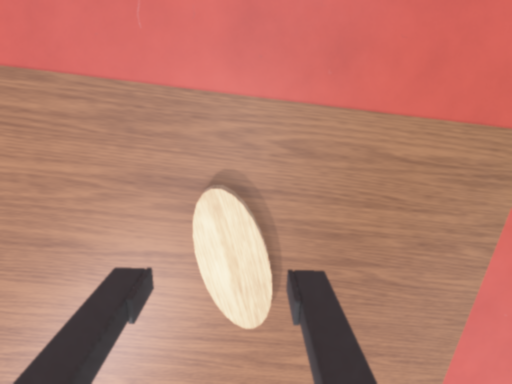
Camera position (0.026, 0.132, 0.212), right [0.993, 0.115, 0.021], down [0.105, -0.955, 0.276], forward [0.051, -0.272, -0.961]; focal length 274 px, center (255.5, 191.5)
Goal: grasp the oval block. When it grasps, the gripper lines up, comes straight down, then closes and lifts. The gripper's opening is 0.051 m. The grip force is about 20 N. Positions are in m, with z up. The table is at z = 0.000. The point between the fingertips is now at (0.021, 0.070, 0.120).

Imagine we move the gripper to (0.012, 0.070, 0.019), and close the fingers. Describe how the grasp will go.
The fingers miss it, and close on air.

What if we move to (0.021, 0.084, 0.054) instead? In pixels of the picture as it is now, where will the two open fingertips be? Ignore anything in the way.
(191, 193) and (276, 194)

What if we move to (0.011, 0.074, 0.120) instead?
(125, 265) and (261, 267)
